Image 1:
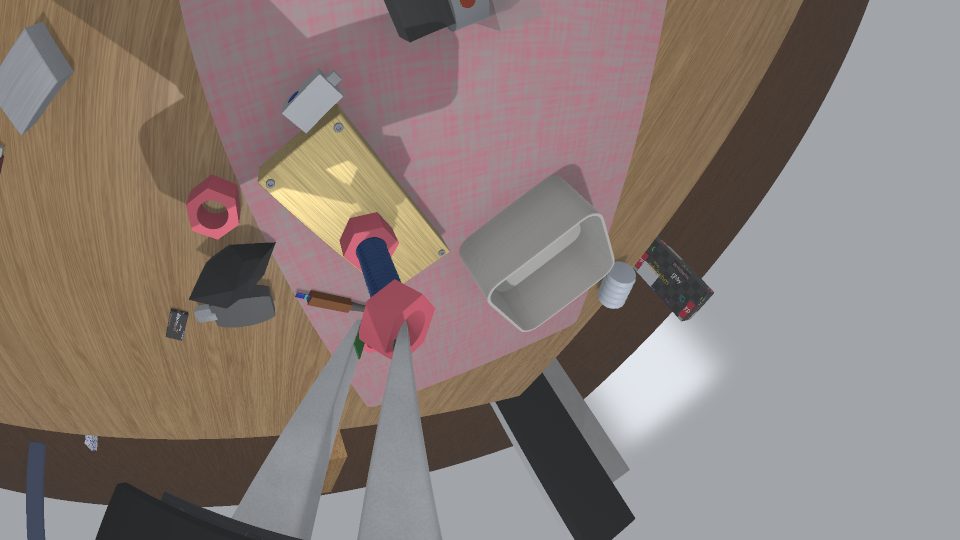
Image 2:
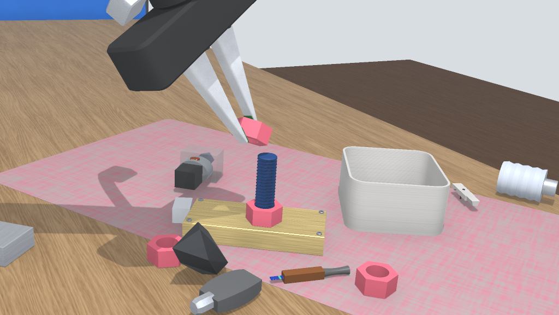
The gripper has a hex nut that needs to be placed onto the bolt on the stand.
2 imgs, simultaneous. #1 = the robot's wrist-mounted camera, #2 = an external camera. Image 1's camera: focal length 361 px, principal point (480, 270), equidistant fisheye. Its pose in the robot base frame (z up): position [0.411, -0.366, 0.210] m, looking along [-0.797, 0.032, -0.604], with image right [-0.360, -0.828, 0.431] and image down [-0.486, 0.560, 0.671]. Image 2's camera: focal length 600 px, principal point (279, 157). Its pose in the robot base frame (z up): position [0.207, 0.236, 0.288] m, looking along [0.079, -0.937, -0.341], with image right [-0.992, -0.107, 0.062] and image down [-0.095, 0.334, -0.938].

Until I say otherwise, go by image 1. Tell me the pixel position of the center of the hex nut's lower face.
(383, 314)
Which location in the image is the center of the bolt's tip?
(394, 311)
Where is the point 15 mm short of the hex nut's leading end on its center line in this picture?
(407, 328)
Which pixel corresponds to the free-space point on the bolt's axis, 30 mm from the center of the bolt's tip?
(412, 356)
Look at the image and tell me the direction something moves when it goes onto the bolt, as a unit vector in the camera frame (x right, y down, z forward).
[-0.43, -0.67, 0.60]
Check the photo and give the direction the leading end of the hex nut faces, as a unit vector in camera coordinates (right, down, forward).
[-0.85, -0.38, 0.36]
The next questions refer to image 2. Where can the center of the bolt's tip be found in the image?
(267, 155)
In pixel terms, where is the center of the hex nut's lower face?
(249, 140)
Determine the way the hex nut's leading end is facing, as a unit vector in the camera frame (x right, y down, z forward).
[-0.31, 0.94, -0.17]
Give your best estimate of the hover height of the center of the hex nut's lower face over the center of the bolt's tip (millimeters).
13.5 mm
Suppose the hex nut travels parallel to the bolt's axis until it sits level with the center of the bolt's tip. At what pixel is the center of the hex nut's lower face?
(248, 153)
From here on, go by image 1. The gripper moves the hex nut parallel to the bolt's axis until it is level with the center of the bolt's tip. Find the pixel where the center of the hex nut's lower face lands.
(376, 294)
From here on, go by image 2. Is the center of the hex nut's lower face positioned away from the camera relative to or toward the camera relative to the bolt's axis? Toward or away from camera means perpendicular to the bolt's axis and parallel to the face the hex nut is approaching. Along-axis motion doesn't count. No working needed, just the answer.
away
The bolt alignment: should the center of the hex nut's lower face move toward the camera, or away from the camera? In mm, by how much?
toward, 4.1 mm
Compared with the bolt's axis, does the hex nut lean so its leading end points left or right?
left
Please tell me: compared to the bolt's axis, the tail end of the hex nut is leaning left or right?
right
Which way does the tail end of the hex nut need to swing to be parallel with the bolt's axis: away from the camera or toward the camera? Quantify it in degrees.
toward, 29 deg
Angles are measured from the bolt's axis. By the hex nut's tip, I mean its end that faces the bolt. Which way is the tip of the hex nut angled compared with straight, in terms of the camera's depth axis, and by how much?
Toward the camera, 29°
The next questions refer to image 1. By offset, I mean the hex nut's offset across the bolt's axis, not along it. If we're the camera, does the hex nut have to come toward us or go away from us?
away from us
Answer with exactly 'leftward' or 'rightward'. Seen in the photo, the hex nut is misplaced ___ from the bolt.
leftward
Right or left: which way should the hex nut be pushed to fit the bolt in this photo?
It should be pushed to the right.
